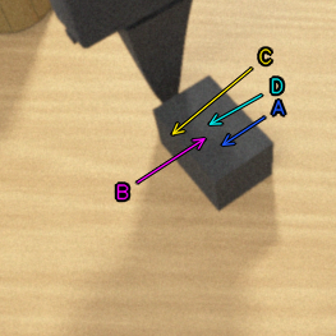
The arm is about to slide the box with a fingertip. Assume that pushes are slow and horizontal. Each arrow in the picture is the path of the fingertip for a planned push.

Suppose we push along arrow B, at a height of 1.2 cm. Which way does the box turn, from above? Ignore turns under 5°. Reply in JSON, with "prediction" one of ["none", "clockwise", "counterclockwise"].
{"prediction": "clockwise"}

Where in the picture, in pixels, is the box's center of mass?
[214, 142]

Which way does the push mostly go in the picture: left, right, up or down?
right

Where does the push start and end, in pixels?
From [137, 182] to [204, 139]
